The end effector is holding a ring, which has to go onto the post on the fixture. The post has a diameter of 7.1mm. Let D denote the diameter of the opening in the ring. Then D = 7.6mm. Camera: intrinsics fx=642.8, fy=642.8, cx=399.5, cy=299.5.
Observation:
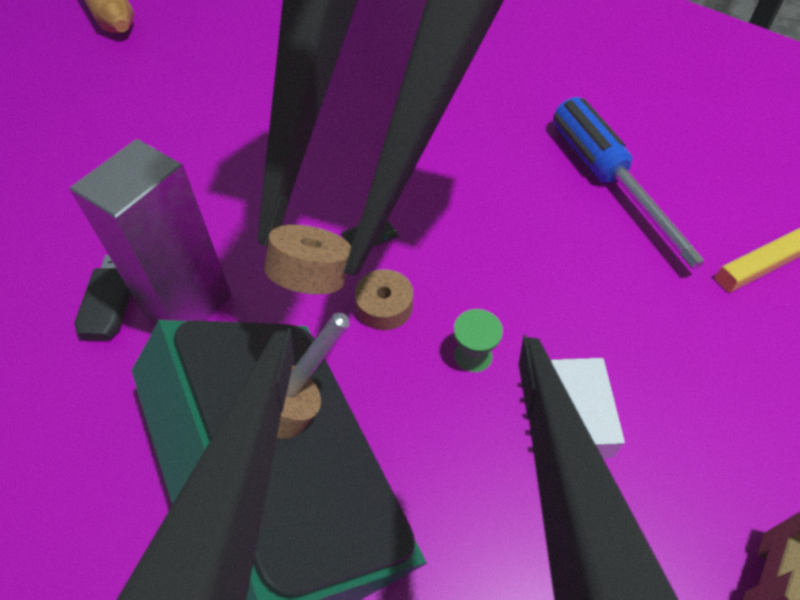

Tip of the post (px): (343, 317)
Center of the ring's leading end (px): (304, 274)
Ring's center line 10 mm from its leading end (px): (309, 249)
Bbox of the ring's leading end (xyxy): [264, 255, 344, 294]
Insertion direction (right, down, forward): [-0.55, 0.68, 0.48]
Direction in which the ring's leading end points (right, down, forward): [-0.24, 0.85, 0.46]
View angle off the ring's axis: 63°
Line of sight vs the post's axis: 57°
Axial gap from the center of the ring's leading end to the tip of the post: 5 mm
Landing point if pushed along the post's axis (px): (298, 284)
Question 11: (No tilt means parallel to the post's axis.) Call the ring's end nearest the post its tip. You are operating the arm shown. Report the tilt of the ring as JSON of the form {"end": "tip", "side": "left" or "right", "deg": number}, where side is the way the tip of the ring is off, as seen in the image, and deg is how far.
{"end": "tip", "side": "right", "deg": 20}
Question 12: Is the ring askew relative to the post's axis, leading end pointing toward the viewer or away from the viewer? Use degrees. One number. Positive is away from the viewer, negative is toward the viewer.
-2
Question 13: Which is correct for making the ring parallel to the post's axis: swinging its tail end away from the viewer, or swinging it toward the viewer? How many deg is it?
Toward, 2°
